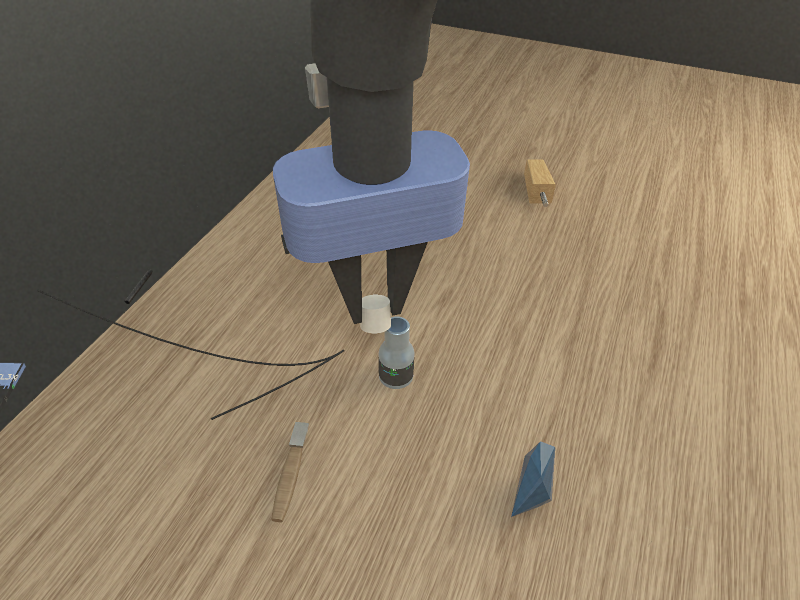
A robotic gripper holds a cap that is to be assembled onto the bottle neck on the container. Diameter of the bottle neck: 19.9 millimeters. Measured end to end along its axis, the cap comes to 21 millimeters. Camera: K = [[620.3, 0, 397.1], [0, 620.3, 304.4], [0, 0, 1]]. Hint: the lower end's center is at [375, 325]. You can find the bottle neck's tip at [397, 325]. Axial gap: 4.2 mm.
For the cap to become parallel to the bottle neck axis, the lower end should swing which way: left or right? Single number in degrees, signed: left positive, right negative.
+3
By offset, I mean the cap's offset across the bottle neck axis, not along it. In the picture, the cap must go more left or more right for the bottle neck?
More right
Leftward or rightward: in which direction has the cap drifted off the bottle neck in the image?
Leftward
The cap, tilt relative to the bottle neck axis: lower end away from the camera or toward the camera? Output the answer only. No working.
Toward
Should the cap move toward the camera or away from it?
away
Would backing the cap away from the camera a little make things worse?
No
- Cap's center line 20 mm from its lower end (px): [374, 302]
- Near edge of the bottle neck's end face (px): [397, 334]
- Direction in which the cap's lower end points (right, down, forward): [0.03, 0.88, 0.47]
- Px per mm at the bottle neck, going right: 1.3
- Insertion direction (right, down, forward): [-0.02, 0.72, 0.70]
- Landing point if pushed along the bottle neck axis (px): [375, 329]
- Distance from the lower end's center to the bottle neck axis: 17 mm
